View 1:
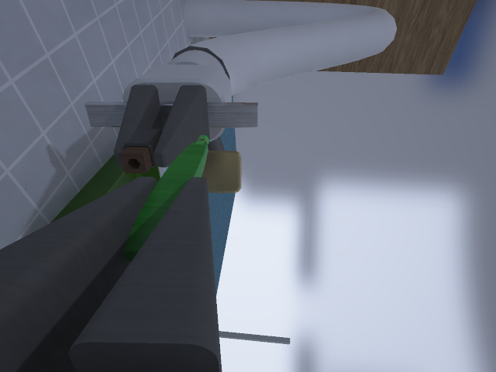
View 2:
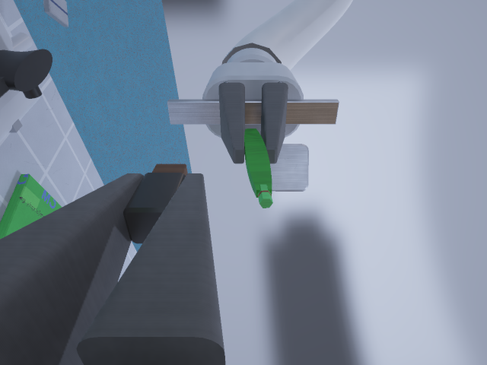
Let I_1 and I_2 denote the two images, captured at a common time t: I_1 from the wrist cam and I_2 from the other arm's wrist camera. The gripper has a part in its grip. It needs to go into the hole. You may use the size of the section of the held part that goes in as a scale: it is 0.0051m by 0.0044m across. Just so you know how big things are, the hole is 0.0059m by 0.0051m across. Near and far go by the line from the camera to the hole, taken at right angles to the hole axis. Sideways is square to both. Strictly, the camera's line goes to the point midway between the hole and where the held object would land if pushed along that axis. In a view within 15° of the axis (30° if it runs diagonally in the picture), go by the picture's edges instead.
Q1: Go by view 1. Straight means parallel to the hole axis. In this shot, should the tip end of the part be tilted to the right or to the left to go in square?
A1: It should be tilted to the left.
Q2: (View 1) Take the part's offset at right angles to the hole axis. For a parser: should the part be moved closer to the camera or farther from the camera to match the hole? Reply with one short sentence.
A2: It should be moved farther from the camera.
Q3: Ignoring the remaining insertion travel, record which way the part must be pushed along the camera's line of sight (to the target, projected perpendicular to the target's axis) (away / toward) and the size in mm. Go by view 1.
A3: Away, 28 mm
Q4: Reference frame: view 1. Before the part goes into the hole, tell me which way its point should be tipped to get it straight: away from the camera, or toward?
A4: Away
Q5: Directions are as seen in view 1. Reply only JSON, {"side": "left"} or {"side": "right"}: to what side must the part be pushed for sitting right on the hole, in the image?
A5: {"side": "left"}
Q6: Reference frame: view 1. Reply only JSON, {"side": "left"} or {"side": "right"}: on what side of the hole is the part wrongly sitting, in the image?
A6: {"side": "right"}
